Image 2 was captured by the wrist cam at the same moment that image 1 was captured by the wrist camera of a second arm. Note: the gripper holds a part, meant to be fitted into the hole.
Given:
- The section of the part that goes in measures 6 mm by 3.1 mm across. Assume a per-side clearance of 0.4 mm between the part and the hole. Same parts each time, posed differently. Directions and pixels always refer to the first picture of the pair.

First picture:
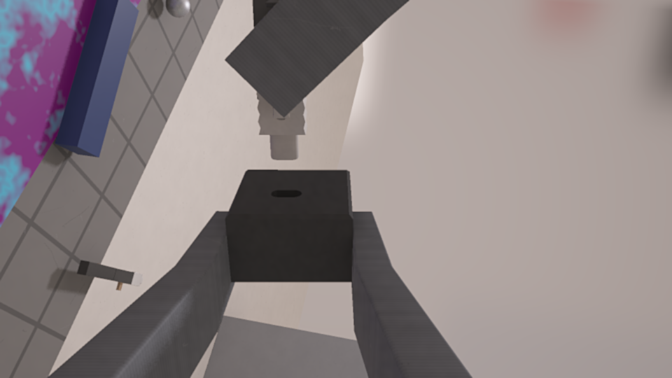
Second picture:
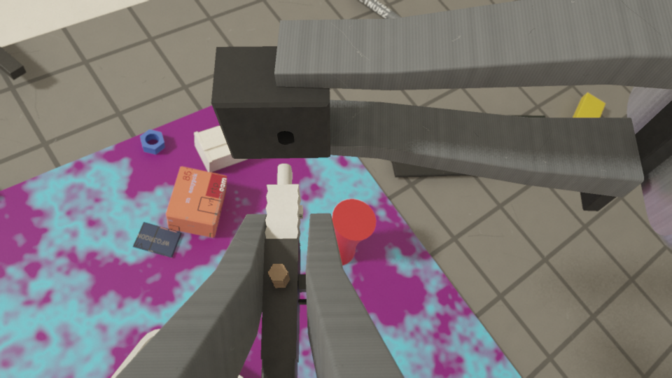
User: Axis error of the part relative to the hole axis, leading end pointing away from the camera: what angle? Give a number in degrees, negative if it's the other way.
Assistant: 0
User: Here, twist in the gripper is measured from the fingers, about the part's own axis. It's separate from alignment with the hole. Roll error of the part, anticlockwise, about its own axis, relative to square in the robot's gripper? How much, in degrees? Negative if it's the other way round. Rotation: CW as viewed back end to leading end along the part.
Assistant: 0
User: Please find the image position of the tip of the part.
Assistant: x=284, y=157
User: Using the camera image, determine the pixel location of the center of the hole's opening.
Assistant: x=286, y=193

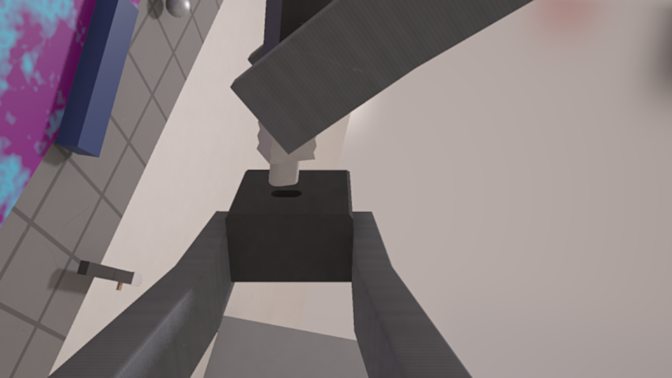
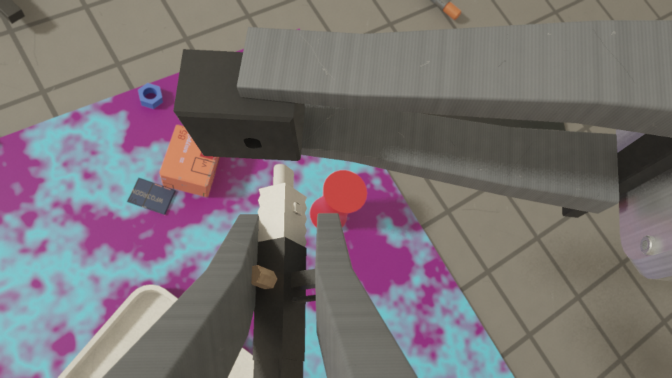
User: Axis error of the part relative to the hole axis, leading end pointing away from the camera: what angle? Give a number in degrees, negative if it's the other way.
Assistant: +5
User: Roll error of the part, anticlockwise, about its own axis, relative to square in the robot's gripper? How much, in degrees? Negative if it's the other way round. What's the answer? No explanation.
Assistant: +28
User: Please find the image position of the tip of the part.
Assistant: x=283, y=181
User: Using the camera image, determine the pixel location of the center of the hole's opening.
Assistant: x=286, y=193

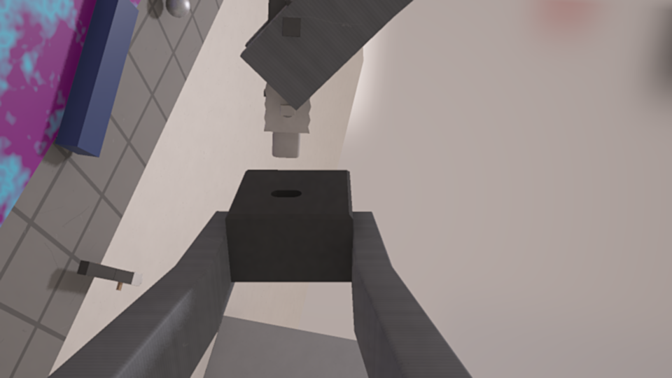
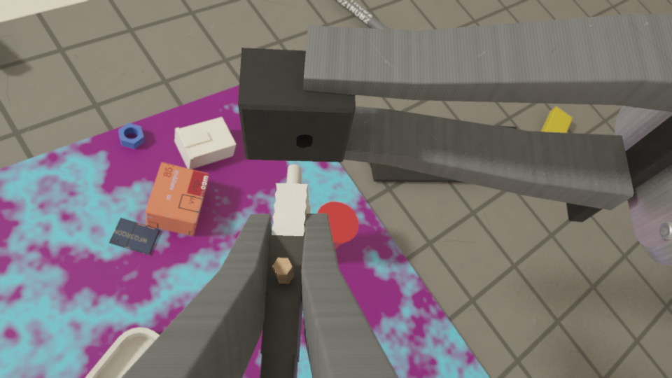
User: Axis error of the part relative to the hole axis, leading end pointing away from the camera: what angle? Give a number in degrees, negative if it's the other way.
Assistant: -3
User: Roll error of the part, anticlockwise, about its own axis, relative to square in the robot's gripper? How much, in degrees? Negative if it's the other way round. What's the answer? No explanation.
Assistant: 0
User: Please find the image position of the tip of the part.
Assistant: x=285, y=155
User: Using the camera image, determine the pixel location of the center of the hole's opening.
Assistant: x=286, y=193
